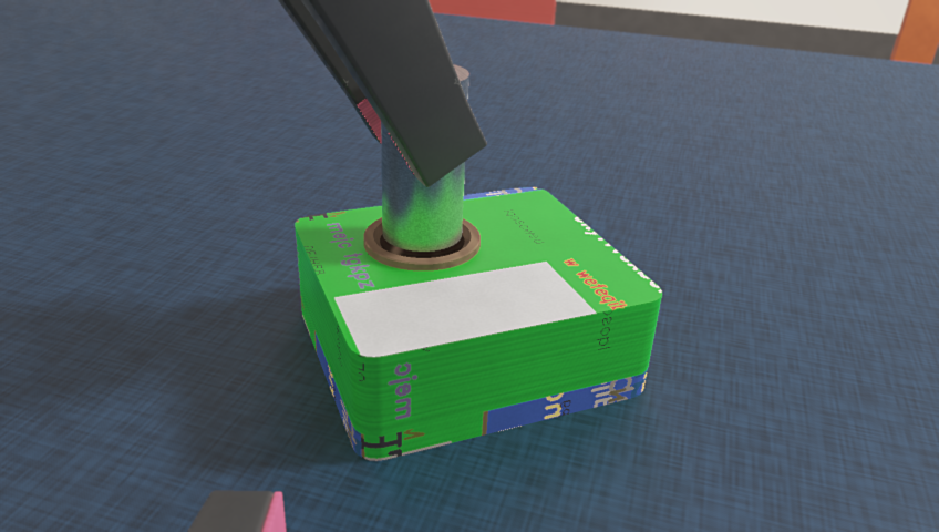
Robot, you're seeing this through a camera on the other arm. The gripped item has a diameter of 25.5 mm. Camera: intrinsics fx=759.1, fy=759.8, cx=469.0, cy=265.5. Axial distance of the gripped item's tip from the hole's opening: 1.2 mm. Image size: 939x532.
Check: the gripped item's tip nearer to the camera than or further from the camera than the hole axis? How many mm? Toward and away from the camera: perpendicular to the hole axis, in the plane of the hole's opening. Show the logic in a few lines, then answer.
Lower end at (422, 232), hole at (422, 234)
Gap along the axis ≈ 1.2 mm
Pushed straight in, it lands at (422, 236)
Its miss has a component of 1.4 px nearer to the camera
Scale that way ≈ 1.42 px/mm
Offset = 1.4 / 1.42 = 1.0 mm
Final answer: Nearer, 1.0 mm

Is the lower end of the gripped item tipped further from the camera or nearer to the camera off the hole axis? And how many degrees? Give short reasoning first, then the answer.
If it were straight, the gripped item would be seen about 63° from end-on
It's seen about 63° from end-on
Its tail end leans 63 - 63 = 0°
Final answer: 0°
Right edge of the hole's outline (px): (464, 235)
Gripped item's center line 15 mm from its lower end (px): (423, 189)
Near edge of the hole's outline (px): (422, 255)
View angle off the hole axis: 63°
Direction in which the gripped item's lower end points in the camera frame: [-0.05, 0.87, 0.49]
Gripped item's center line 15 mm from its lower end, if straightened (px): (422, 189)
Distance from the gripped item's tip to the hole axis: 1.0 mm
